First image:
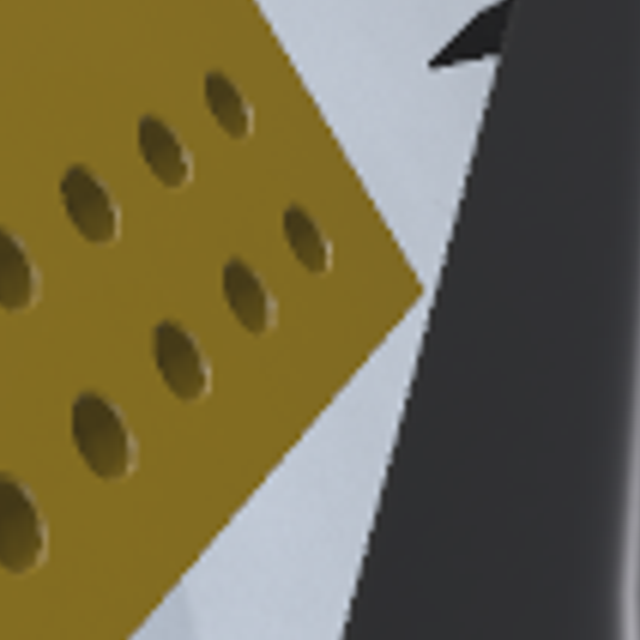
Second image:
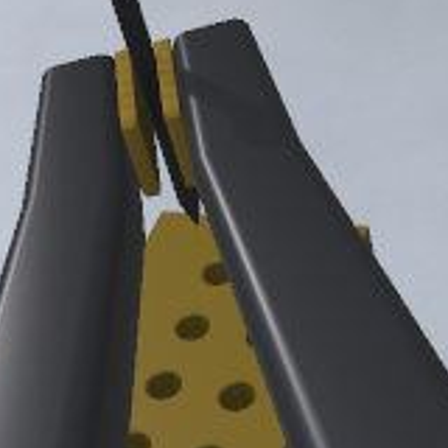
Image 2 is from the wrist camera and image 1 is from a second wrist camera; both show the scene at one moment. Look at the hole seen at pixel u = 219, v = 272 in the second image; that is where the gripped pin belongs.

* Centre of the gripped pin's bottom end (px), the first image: (430, 66)
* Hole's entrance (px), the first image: (229, 104)
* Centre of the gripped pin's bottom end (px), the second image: (197, 224)
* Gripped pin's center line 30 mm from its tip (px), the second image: (132, 24)
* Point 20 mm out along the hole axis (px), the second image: (184, 162)
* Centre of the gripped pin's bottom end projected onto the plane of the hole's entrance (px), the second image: (225, 313)
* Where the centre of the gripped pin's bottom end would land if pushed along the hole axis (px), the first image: (214, 188)
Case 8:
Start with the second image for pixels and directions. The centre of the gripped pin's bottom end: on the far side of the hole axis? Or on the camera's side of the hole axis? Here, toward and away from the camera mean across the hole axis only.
Camera's side
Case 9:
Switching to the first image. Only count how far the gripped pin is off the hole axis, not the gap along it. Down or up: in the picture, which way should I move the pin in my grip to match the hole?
up
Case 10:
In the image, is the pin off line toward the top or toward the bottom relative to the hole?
Toward the bottom
